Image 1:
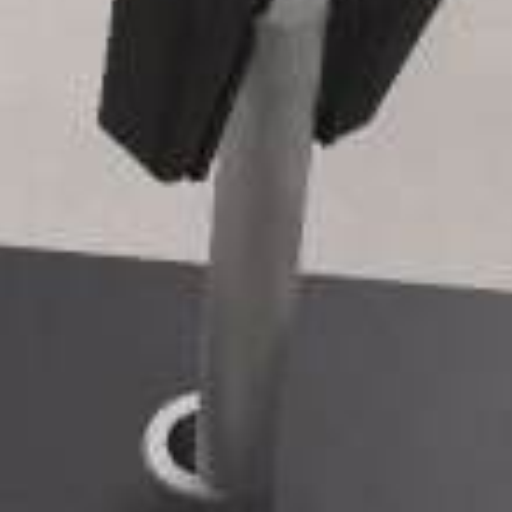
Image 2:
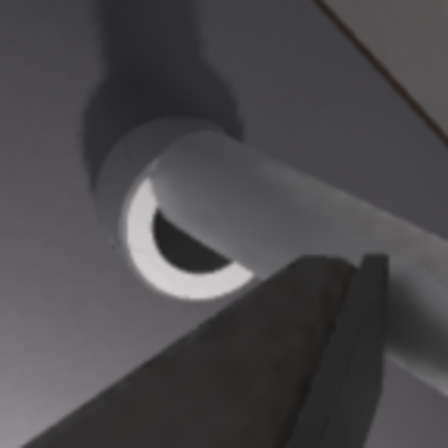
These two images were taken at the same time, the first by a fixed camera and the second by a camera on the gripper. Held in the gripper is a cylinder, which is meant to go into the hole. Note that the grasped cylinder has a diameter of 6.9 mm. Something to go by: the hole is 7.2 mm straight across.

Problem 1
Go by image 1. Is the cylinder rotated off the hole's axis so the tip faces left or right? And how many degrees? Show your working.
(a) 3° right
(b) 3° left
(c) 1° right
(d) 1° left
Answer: Tip at (235, 460)
50 mm back along its center line: (267, 119)
If it were straight, that would be at (227, 68)
The difference has a component of 38.2 px right
At about 13.77 px/mm, that's 38.2 / 13.77 = 2.8 mm
Its tail end leans asin(2.8 / 50) = 3° that way, so its tip points left
So: b
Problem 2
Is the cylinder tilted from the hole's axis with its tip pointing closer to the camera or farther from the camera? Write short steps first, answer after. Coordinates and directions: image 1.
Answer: If it were straight, the cylinder would be seen about 35° from end-on
It's seen about 30° from end-on
Its tail end leans 35 - 30 = 5° closer to the camera, so its tip points farther from the camera
So: Farther
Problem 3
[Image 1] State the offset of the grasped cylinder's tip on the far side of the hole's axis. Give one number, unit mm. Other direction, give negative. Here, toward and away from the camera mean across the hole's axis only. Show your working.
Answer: Image 1: tip at (235, 460), hole at (209, 442)
Image 2: tip at (203, 181), hole at (203, 224)
Let g be the gap along the axis, d the offset away from image 1's camera, and s the offset to the right in image 1
s ≈ 2.2 mm
In image 1 it looks -1.6 mm out along the axis: 0.58 g + 0.81 d = -1.6
In image 2 it looks 1.9 mm across the axis (right is positive): -0.99 d - 0.16 s = 1.9
Solving: g = 0.4 mm, d = -2.3 mm
So: -2.3
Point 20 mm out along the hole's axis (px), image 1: (205, 297)
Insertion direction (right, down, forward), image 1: [-0.13, 0.56, 0.82]
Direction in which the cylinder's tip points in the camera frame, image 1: [-0.19, 0.48, 0.86]
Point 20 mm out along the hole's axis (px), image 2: (283, 309)
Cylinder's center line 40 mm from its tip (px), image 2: (393, 286)
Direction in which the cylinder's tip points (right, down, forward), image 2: [-0.42, -0.11, 0.90]
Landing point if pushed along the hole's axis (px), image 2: (201, 179)
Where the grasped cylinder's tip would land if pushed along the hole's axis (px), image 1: (235, 464)
